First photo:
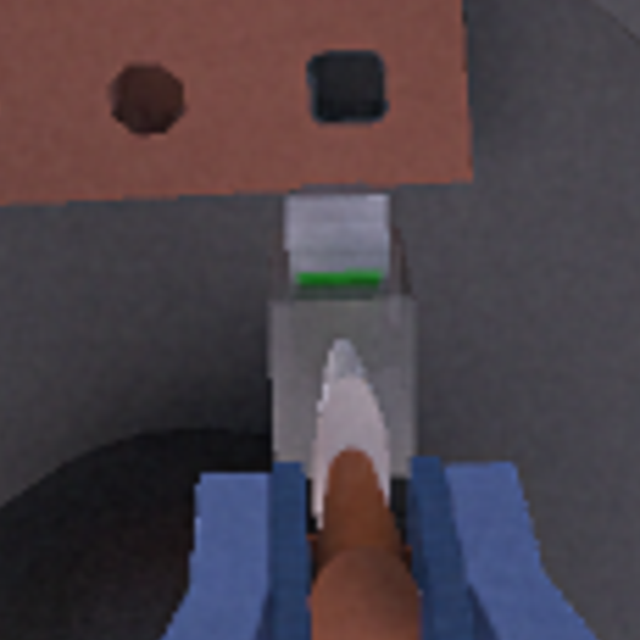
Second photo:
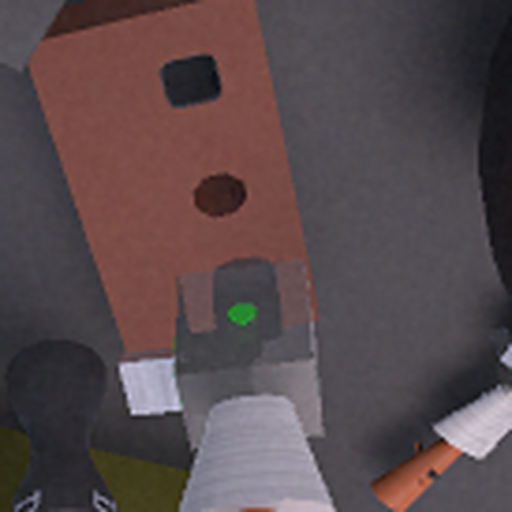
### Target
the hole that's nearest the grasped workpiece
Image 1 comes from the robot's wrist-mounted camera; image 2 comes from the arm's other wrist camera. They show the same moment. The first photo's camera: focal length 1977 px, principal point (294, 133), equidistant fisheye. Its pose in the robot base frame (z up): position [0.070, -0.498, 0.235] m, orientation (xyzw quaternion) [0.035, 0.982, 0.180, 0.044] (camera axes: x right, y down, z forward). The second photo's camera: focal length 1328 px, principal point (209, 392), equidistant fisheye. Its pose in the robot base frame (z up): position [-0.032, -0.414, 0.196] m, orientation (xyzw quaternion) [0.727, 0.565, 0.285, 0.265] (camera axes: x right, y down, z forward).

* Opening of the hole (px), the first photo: (347, 88)
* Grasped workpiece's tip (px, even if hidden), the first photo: (333, 286)
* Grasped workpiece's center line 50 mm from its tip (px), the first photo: (354, 507)
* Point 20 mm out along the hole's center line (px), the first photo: (338, 148)
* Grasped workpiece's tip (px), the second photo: (246, 271)
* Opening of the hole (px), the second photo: (191, 81)
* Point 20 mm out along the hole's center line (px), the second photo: (204, 149)
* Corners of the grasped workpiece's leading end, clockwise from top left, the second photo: (226, 259), (261, 255), (266, 283), (231, 287)
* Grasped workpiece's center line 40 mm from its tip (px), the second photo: (253, 482)
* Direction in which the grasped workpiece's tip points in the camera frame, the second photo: [0.00, -0.66, 0.75]
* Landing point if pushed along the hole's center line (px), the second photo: (203, 73)
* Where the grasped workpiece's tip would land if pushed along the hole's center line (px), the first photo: (356, 105)
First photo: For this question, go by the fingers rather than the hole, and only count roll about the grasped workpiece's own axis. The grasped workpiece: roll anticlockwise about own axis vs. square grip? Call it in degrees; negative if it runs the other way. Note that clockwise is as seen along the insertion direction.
0
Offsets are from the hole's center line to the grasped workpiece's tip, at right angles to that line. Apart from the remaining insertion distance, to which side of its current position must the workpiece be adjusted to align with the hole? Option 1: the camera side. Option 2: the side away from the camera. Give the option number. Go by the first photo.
1
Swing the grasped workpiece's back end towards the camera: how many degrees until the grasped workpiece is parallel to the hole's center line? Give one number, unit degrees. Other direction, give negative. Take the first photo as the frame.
-7
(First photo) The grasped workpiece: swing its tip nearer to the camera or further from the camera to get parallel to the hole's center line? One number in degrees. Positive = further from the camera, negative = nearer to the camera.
-7
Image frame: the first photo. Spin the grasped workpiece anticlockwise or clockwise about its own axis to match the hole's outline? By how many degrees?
Anticlockwise, 3 degrees
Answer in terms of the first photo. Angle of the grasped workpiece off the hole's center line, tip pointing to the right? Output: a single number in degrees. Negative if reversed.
-4
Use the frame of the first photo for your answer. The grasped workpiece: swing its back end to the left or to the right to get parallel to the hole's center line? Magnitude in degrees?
Left, 4 degrees
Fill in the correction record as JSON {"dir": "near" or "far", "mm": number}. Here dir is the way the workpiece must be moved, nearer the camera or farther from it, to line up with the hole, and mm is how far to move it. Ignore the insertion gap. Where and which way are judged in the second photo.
{"dir": "far", "mm": 1.0}
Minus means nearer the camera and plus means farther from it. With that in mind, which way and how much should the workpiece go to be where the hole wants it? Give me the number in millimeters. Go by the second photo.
+1.0 mm
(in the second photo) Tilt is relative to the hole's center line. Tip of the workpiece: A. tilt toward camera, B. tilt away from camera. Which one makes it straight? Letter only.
A
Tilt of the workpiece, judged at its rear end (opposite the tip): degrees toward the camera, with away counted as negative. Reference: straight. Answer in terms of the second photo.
5°
